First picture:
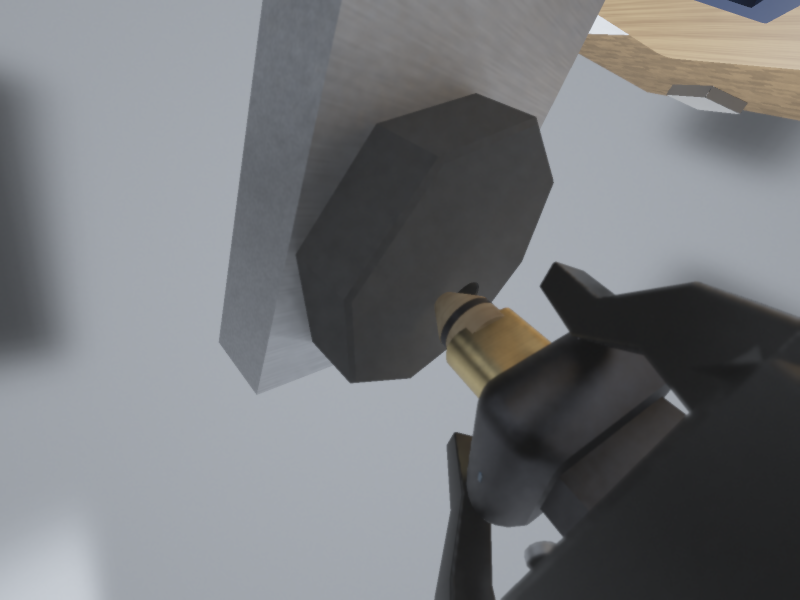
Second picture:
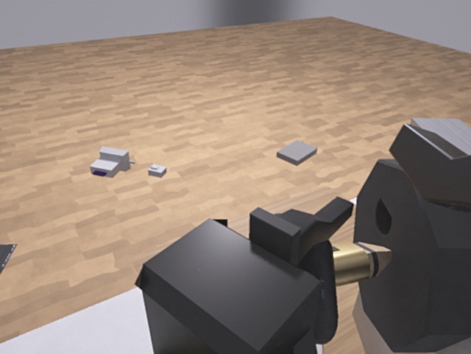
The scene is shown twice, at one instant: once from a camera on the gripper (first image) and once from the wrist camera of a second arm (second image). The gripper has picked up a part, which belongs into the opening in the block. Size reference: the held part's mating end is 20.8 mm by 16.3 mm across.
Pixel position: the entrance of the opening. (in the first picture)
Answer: (460, 305)
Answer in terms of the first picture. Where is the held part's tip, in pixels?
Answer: (444, 302)
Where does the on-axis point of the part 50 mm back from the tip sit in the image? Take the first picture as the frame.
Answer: (557, 411)
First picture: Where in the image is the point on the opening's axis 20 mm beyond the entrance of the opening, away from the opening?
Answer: (500, 335)
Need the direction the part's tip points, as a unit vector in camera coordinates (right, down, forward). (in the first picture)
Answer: [-0.51, -0.57, 0.64]
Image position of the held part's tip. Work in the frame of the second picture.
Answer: (387, 253)
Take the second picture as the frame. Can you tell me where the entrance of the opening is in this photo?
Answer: (383, 216)
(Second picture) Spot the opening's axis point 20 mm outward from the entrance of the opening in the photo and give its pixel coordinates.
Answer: (348, 216)
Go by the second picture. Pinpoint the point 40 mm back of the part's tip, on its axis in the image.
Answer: (320, 267)
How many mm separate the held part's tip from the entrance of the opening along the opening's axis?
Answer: 2.9 mm
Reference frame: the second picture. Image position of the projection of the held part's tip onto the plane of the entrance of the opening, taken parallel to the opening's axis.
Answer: (392, 253)
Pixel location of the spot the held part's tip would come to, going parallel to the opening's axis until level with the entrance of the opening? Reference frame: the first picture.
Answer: (438, 297)
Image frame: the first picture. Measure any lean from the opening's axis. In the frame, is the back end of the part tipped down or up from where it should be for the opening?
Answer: down
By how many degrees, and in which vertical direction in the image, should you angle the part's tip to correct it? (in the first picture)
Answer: 5° down
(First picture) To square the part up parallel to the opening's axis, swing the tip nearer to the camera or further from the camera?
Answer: nearer
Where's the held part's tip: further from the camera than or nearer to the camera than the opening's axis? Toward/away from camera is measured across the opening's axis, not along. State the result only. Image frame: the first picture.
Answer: nearer
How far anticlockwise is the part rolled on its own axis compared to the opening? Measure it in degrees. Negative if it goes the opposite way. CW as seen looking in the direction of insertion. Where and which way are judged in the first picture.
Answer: 26
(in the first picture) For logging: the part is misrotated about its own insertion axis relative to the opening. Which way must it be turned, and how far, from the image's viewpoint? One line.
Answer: clockwise 26 degrees
